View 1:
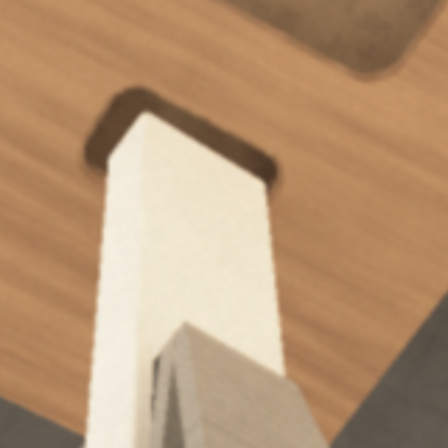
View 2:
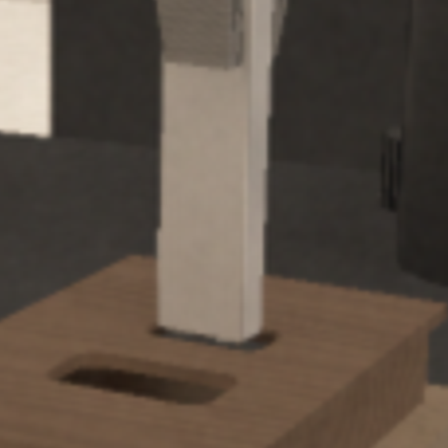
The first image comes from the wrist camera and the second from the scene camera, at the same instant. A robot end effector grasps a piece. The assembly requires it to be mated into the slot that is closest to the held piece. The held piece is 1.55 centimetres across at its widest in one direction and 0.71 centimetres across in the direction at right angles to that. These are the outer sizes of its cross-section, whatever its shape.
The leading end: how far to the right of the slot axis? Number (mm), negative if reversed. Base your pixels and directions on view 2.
-1

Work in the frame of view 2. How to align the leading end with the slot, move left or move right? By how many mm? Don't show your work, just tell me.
Right, 1 mm

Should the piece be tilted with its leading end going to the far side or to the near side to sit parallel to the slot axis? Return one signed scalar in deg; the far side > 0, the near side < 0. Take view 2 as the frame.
0

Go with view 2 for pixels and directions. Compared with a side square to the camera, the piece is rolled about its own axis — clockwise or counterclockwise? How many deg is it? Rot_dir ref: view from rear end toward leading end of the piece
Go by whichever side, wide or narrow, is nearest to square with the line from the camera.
Clockwise, 28 deg
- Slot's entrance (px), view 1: (180, 166)
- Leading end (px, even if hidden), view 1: (187, 170)
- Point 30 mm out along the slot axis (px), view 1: (180, 326)
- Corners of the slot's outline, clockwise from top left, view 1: (126, 81), (288, 167), (232, 247), (72, 165)
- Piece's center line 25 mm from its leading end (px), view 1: (189, 299)
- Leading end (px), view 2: (209, 331)
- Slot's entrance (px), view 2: (213, 332)
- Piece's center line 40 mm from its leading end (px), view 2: (216, 84)
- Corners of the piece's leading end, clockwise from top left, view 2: (161, 328), (179, 319), (256, 334), (239, 343)
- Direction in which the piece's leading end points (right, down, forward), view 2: [-0.04, 0.95, 0.31]
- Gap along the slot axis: 0 mm
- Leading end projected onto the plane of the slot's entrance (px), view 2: (209, 332)
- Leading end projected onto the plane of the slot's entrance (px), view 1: (187, 170)
